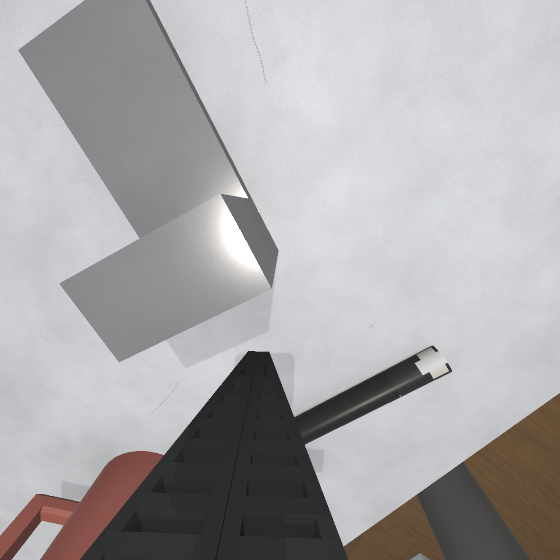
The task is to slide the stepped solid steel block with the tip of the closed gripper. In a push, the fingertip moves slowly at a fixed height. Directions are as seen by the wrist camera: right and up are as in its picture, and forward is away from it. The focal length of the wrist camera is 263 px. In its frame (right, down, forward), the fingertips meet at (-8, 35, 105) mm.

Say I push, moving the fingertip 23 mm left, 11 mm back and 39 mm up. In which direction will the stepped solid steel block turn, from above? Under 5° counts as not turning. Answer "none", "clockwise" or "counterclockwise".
none

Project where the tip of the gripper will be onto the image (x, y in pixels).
(193, 268)

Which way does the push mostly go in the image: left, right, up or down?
up
